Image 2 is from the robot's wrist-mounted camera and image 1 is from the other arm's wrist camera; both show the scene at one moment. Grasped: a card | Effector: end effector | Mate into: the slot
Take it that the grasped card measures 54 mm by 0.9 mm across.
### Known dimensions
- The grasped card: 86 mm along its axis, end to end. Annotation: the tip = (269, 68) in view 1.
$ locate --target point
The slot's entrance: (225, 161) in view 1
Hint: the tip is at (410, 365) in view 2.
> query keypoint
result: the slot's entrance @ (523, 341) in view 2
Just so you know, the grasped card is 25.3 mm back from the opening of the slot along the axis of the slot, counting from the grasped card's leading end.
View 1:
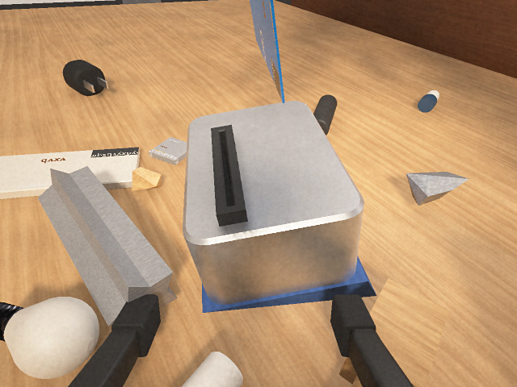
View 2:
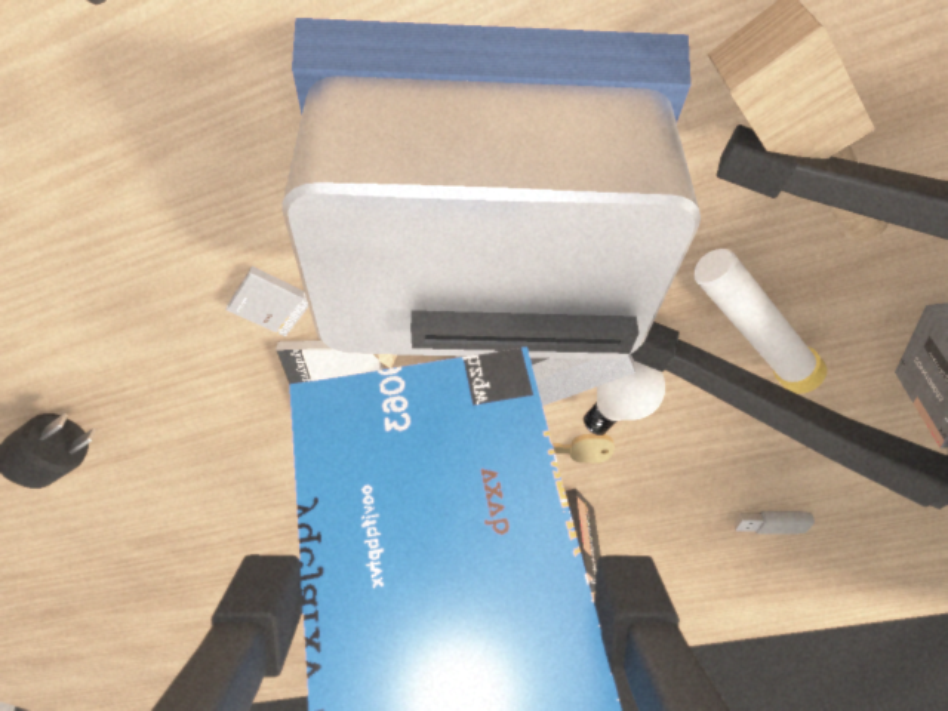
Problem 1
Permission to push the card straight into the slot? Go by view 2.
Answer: Not yet. Tilt the card's rear end 11° left and 5° closer to the camera, pivoting on its tip. Shift the card 28.4 mm right and 27.7 mm farther from the camera. Then push it straight in.
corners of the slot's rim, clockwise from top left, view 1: (219, 130), (224, 129), (233, 204), (226, 205)
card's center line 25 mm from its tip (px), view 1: (260, 10)
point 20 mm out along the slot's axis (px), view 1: (215, 119)
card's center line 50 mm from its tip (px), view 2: (447, 595)
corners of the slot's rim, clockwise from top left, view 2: (425, 336), (621, 341), (619, 346), (425, 341)
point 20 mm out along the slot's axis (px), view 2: (526, 403)
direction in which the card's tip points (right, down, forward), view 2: [-0.19, -0.87, 0.46]
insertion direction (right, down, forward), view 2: [0.00, -0.84, 0.54]
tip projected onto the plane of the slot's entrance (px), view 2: (415, 278)
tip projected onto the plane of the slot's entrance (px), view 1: (273, 119)
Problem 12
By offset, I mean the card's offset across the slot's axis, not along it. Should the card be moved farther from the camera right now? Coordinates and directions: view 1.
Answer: No
